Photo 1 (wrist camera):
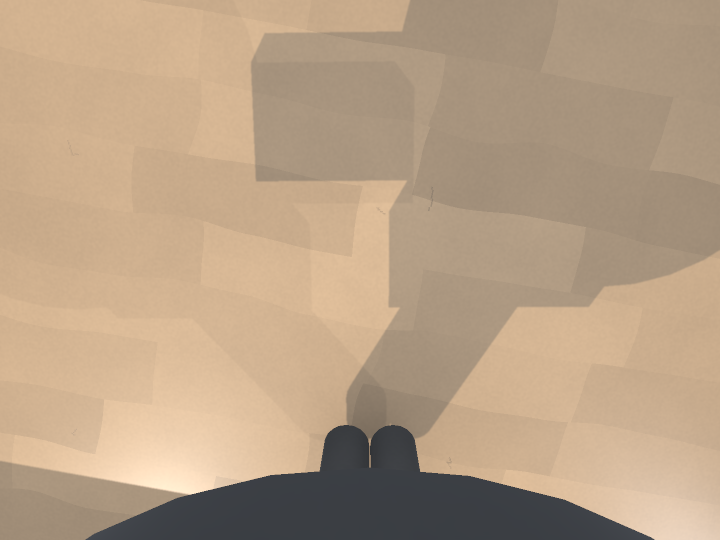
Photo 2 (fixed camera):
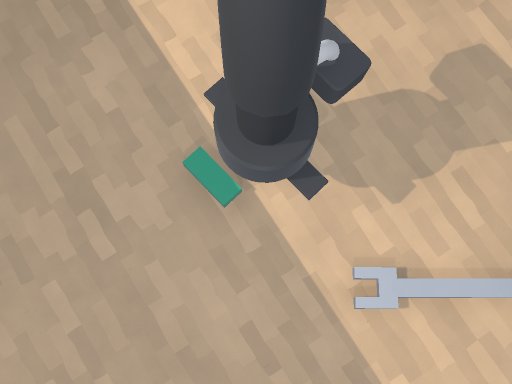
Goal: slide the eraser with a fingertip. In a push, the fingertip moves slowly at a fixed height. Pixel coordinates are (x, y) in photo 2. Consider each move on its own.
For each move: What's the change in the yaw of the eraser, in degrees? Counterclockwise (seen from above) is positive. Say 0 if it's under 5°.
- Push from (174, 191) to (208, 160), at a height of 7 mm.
-43
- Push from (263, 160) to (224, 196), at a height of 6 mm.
-36
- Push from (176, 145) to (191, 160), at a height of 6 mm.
0
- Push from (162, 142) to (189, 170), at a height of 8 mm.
10
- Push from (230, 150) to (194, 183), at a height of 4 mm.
44
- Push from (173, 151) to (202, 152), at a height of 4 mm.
-18
